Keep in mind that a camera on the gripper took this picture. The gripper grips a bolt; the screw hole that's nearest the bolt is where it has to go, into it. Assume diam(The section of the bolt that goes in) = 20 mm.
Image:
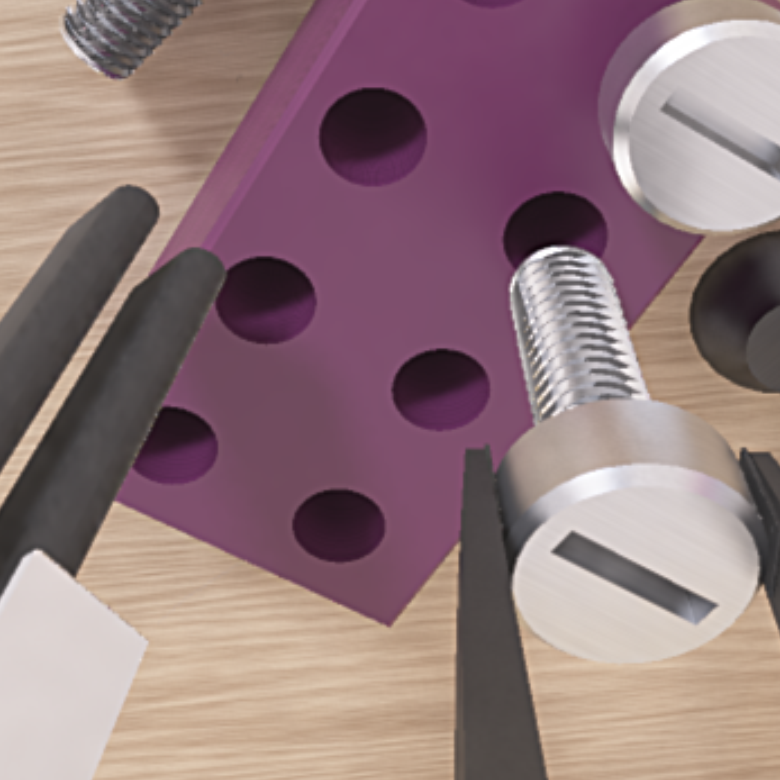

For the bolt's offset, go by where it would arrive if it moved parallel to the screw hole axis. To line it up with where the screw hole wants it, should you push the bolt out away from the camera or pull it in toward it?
Pull in
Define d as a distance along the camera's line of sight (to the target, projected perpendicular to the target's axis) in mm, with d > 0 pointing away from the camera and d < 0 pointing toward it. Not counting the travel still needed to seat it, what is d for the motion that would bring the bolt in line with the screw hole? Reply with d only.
-6
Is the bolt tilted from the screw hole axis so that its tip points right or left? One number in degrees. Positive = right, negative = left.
+1
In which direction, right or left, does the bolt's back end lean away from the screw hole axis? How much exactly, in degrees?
1° left
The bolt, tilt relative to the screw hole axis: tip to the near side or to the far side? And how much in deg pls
3° to the near side
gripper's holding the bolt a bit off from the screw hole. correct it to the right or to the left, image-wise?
to the right
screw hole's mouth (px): [555, 238]
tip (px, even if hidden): [559, 286]
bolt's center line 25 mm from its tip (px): [580, 368]
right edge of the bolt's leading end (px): [605, 274]
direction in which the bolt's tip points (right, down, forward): [0.01, -0.44, 0.90]
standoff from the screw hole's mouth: 8 mm
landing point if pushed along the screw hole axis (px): [553, 266]
